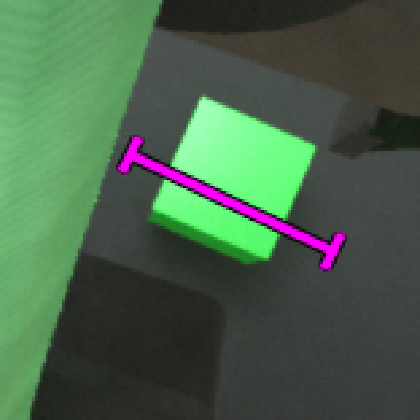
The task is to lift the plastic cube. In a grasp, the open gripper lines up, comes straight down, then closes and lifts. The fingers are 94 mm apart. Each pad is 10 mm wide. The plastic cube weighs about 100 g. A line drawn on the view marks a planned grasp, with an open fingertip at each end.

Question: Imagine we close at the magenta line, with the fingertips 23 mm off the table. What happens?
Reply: It's held firmly, and lifts cleanly.
